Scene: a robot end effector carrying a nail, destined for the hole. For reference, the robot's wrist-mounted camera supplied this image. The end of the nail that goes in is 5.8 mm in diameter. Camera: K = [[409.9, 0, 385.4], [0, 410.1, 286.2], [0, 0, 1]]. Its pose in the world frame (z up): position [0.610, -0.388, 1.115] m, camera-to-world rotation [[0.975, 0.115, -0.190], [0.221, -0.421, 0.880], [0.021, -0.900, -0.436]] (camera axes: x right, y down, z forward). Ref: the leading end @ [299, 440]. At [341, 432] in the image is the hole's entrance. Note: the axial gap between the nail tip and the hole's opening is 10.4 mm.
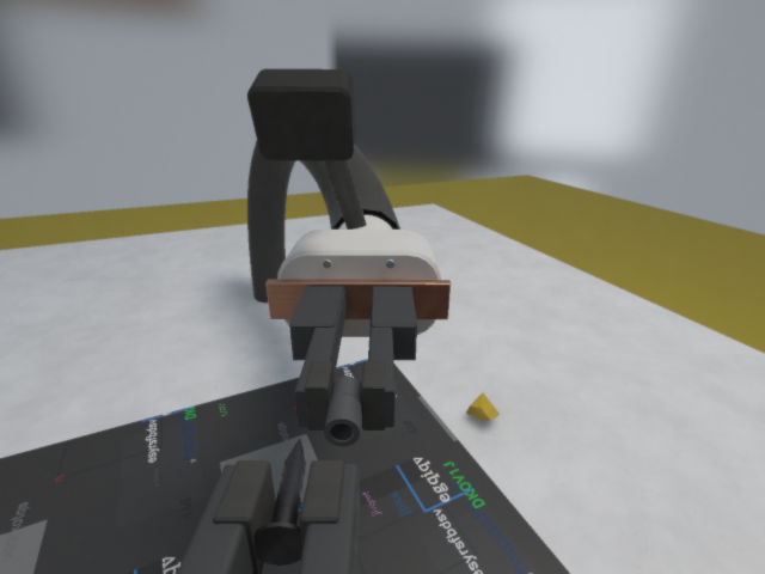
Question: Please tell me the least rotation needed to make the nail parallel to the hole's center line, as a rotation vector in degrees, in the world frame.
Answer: [0, 0, -3]
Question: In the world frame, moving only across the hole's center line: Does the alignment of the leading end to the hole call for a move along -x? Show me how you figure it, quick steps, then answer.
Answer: Move right ≈ 12.1 mm, along [0.96, 0.21, -0.18]
Move to the far side ≈ 4.7 mm, along [-0.17, -0.08, -0.98]
x: 12.1 × 0.96 + 4.7 × -0.17 = 10.8 mm
Answer: No
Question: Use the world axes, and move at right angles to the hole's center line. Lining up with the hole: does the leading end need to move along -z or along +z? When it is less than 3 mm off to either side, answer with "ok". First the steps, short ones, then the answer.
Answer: Move right ≈ 12.1 mm, along [0.96, 0.21, -0.18]
Move to the far side ≈ 4.7 mm, along [-0.17, -0.08, -0.98]
z: 12.1 × -0.18 + 4.7 × -0.98 = -6.8 mm
Answer: -z
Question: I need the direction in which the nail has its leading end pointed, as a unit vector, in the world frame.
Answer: [-0.27, 0.96, -0.05]
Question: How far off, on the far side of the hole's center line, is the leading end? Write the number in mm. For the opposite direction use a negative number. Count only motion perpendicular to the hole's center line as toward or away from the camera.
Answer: -4.7
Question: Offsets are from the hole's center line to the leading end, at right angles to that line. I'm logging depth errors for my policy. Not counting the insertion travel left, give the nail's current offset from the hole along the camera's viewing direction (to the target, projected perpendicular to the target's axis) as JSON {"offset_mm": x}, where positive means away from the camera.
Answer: {"offset_mm": -4.7}
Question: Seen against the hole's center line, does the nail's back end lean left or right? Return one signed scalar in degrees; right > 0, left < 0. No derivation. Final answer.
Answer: 3
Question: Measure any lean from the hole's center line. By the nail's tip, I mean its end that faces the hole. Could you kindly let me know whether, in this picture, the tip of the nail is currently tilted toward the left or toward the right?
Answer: The tip is tilted toward the left.
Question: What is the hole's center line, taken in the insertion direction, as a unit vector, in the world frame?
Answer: [-0.23, 0.97, -0.05]
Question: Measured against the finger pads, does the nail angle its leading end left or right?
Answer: Left
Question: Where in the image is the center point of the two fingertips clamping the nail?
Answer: [293, 487]
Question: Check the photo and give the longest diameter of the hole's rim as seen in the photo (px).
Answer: 22 px
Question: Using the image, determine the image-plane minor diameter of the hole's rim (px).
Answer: 17 px
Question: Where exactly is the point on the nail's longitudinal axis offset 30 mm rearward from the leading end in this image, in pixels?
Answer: [280, 539]
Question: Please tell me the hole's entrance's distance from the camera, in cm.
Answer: 13.9 cm
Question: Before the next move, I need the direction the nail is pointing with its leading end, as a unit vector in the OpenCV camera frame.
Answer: [-0.05, -0.39, 0.92]
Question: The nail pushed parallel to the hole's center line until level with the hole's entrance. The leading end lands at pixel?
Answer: [305, 415]
